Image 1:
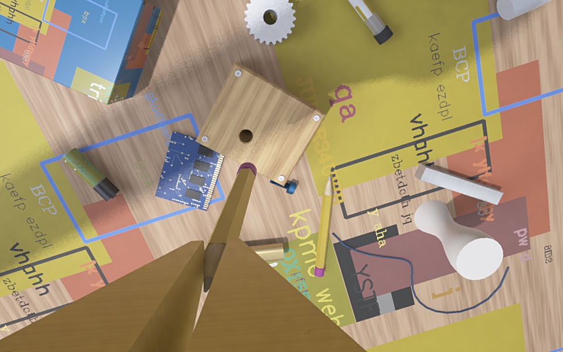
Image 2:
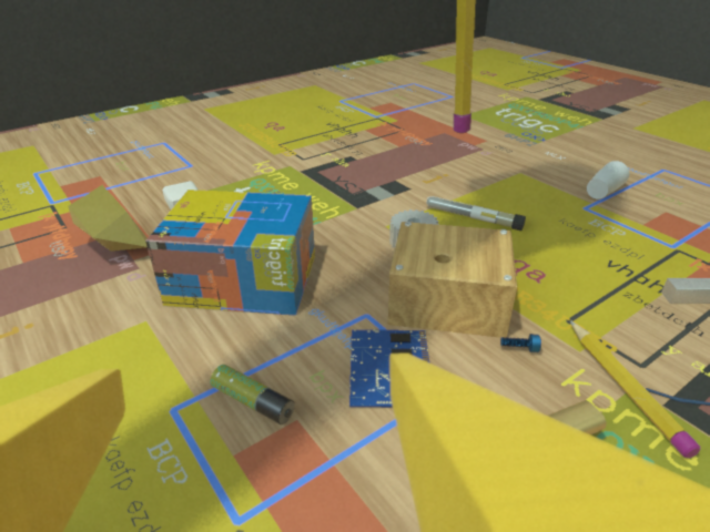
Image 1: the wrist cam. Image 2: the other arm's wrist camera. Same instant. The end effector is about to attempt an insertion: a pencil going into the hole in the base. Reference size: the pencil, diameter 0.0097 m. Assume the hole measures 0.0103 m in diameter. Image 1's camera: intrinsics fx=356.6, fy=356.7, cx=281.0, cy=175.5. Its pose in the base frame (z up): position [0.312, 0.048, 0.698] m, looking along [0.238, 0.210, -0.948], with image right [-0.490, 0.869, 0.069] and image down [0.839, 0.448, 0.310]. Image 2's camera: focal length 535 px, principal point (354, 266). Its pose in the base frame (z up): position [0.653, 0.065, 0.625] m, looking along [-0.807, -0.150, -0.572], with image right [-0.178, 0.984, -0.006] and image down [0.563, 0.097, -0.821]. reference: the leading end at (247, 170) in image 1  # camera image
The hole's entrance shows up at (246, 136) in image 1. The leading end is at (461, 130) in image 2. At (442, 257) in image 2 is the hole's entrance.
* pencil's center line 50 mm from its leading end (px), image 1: (234, 207)
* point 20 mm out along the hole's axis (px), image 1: (245, 142)
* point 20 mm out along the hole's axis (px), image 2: (445, 231)
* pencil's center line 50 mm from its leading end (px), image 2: (465, 34)
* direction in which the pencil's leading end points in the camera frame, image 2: [0.09, 0.80, 0.59]
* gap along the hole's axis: 84.4 mm
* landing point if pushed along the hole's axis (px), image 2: (447, 257)
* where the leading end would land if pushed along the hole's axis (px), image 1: (250, 137)
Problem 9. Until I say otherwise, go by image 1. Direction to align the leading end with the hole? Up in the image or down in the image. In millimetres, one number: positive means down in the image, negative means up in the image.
-0.9
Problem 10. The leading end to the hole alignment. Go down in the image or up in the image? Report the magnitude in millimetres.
up, 0.9 mm
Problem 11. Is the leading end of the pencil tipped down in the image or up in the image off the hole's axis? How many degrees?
0 deg
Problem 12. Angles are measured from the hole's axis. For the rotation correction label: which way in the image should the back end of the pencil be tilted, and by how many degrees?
Right, 5°
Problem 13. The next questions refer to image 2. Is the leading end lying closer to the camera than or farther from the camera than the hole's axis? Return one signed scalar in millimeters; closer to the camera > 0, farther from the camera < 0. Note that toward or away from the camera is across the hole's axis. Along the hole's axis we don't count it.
-0.7
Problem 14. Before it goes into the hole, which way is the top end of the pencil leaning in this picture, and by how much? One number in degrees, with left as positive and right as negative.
4°
